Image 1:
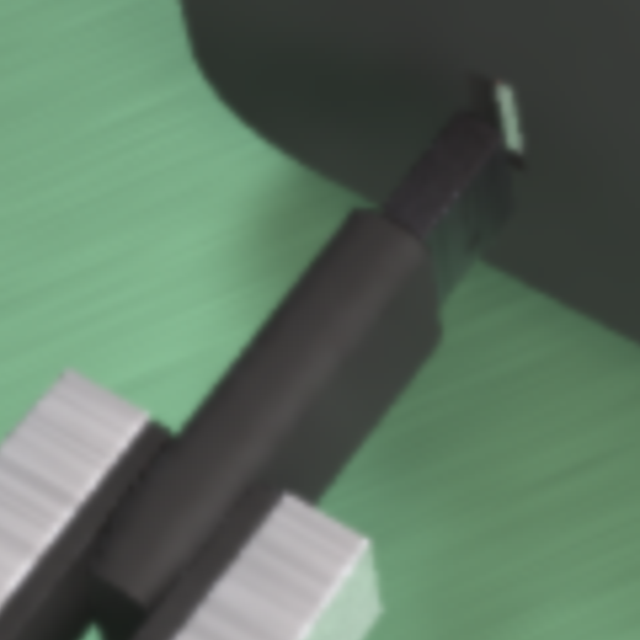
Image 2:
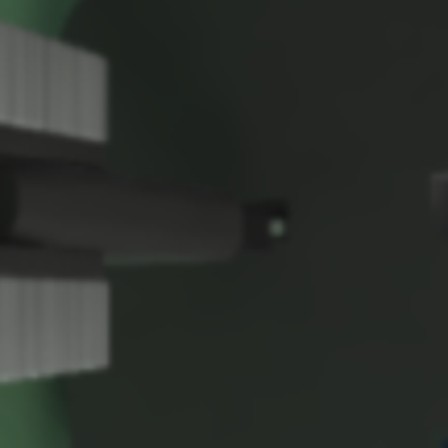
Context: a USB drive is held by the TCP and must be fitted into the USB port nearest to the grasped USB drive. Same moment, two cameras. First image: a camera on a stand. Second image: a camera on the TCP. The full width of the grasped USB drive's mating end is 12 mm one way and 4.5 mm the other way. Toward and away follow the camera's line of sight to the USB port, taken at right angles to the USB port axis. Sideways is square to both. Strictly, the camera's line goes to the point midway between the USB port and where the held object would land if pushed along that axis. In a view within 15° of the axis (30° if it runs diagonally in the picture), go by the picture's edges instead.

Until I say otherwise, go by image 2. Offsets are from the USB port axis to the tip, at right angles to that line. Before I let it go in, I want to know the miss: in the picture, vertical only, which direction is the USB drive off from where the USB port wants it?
Down
